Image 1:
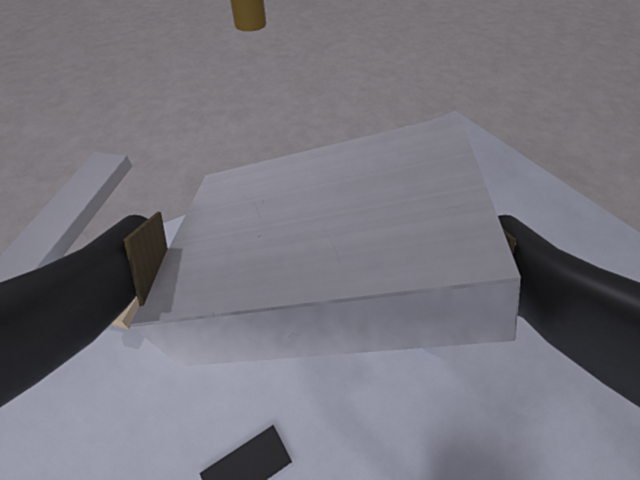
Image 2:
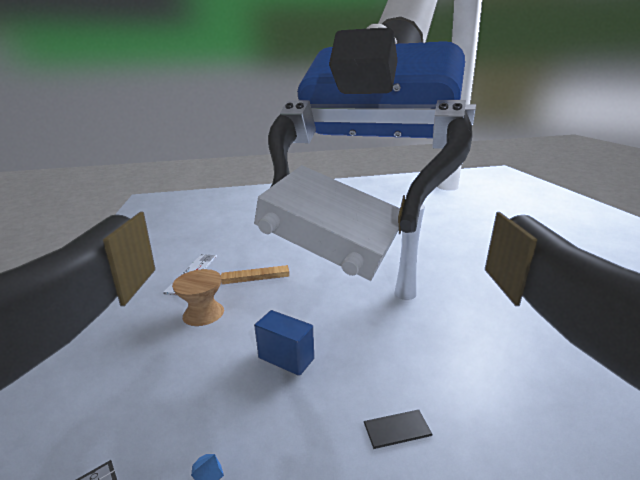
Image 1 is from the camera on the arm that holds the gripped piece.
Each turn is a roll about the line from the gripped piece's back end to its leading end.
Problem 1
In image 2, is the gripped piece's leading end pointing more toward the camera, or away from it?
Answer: toward
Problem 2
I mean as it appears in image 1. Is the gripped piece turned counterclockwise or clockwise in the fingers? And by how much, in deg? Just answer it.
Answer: counterclockwise, 18.1 degrees
